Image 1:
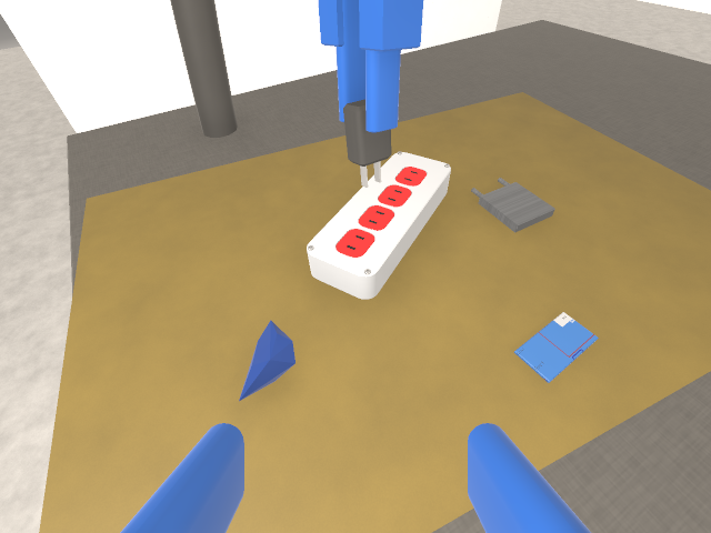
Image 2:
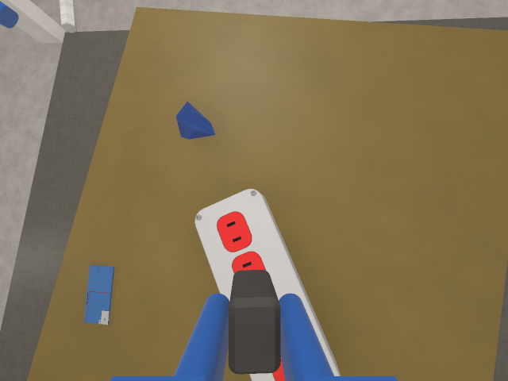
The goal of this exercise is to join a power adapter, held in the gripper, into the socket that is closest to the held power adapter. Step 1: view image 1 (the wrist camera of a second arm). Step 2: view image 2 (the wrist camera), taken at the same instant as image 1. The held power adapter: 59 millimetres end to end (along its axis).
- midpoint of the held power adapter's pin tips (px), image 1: [371, 184]
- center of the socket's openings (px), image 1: [376, 217]
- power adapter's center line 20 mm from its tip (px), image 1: [369, 158]
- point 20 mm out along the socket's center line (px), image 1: [376, 197]
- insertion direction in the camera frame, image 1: [0.03, 0.68, 0.73]
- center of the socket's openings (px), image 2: [250, 272]
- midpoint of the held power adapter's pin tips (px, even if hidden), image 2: [250, 282]
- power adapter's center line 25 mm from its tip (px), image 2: [251, 299]
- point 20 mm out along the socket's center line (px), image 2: [245, 279]
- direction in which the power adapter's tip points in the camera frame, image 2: [-0.04, 0.04, 1.00]
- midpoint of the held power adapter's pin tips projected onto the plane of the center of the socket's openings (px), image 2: [257, 272]
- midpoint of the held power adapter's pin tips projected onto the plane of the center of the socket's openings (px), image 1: [371, 214]
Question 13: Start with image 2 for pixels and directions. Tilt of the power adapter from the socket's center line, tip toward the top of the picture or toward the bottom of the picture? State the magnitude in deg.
4.7 deg up
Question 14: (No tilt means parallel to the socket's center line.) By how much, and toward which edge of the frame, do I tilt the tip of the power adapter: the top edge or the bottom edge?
4.7° toward the bottom edge
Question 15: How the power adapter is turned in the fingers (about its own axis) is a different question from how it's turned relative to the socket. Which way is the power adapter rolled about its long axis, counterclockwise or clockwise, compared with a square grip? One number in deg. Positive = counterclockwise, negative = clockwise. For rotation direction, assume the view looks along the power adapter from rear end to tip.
0.1
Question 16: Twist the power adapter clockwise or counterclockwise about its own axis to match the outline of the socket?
counterclockwise
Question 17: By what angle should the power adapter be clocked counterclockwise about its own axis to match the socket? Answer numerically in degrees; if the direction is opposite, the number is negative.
23.2
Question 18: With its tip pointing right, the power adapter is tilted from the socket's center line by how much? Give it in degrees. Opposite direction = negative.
-11.4
